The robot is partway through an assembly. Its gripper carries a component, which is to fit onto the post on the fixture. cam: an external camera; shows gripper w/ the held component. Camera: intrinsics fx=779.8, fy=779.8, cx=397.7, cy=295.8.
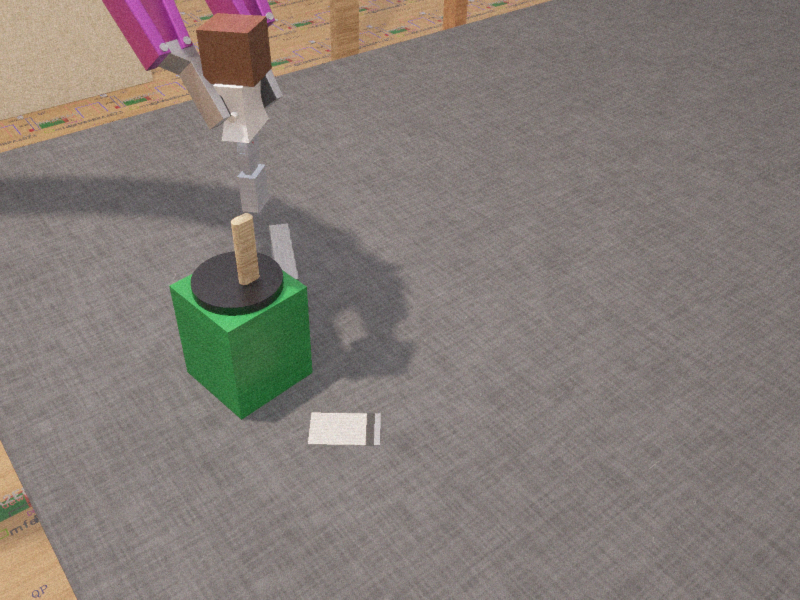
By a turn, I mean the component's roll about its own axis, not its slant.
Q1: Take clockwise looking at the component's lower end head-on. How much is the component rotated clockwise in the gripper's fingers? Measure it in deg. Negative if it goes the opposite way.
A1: 31
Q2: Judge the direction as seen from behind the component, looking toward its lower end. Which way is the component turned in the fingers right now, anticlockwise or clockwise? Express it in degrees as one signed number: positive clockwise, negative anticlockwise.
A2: -31
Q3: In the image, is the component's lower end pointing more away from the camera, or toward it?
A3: Away
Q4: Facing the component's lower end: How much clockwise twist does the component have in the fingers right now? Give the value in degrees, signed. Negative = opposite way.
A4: 31
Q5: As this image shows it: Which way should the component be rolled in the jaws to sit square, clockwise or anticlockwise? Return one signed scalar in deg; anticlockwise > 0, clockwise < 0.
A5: -31
